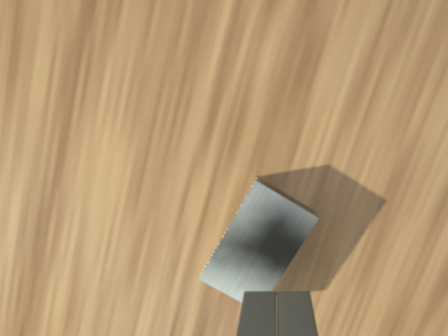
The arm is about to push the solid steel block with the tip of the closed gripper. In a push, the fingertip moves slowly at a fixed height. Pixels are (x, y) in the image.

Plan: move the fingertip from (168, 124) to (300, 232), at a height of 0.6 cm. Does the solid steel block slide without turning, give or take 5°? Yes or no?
No

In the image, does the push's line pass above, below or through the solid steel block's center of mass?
Above it

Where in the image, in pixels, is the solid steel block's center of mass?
(258, 244)

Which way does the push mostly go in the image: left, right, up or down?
right
